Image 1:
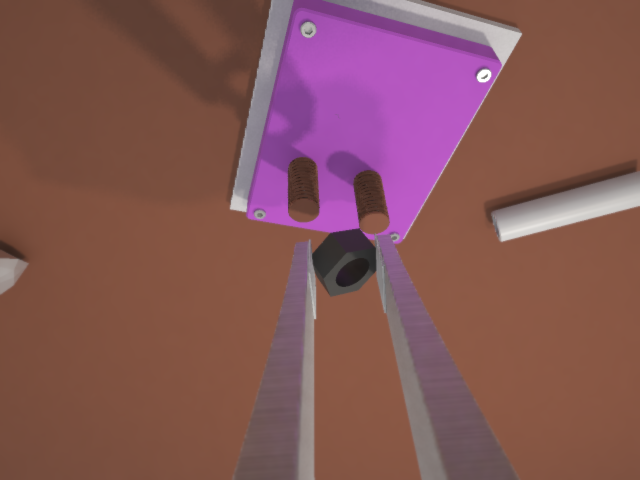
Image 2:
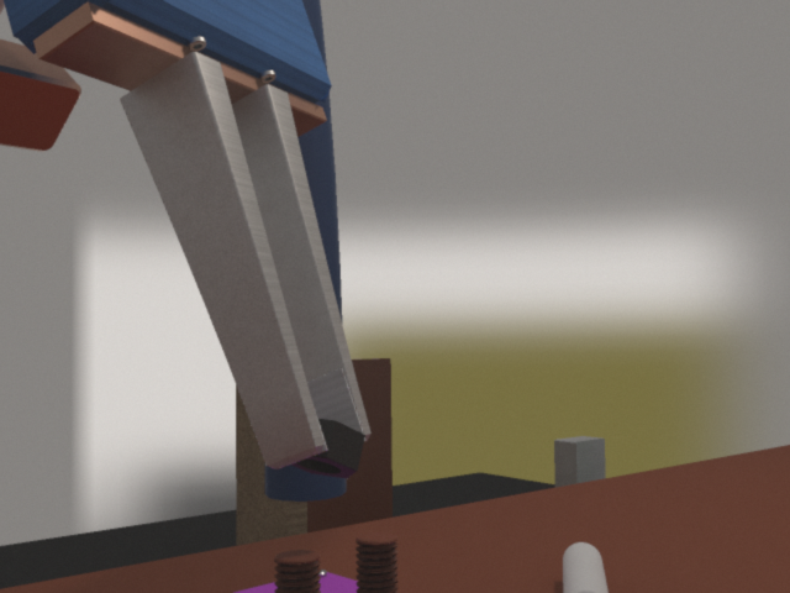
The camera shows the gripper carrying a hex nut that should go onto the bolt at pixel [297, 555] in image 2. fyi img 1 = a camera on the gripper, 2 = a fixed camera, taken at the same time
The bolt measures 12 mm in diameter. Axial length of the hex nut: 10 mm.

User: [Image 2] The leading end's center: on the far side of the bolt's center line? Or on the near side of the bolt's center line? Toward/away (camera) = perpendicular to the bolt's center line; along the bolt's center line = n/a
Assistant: far side
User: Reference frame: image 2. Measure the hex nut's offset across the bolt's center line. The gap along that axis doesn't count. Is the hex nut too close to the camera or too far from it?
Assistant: Too far
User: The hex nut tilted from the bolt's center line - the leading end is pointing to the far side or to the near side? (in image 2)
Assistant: near side
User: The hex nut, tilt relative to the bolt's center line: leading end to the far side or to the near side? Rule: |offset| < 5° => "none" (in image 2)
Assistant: near side
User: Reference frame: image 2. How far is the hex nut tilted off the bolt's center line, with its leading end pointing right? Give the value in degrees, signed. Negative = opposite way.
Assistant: -14
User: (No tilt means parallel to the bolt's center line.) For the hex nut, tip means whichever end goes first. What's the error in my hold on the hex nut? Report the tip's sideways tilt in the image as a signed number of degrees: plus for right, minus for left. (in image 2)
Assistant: -14°
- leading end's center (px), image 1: (337, 252)
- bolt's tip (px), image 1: (303, 211)
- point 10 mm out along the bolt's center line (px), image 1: (304, 231)
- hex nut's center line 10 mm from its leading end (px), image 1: (352, 272)
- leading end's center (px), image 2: (318, 466)
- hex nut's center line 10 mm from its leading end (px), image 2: (327, 430)
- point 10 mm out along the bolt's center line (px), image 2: (297, 515)
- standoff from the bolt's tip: 21.0 mm
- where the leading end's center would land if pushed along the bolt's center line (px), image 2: (319, 545)
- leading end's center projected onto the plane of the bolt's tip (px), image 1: (333, 209)
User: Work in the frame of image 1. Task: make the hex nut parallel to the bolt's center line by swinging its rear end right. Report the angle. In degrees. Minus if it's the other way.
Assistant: -26
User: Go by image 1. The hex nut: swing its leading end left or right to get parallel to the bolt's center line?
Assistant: right
